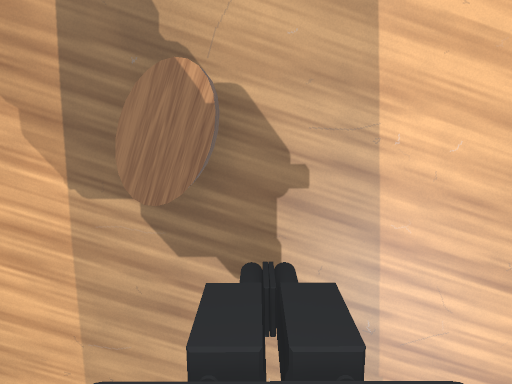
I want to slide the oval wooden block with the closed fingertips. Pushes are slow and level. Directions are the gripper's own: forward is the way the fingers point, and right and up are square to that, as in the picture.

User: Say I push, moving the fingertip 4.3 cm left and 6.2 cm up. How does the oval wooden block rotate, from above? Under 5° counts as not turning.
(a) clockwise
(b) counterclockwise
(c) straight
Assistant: a
